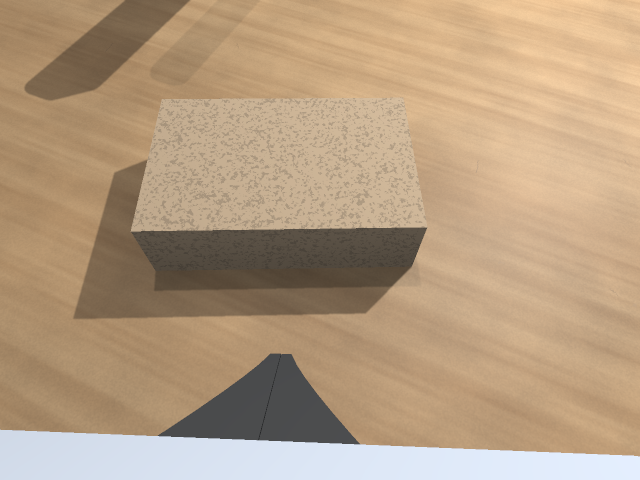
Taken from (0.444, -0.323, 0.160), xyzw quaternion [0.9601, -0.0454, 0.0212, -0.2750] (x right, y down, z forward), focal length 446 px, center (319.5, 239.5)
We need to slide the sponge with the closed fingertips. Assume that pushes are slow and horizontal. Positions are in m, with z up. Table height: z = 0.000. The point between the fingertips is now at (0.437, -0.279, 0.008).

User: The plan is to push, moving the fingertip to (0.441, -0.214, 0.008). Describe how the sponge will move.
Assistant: It slides along with almost no turn.
